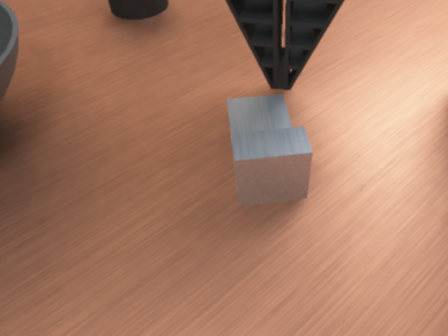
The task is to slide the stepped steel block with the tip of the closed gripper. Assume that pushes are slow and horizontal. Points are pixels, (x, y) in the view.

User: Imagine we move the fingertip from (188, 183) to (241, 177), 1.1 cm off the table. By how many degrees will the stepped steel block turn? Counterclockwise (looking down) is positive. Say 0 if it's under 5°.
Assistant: 22
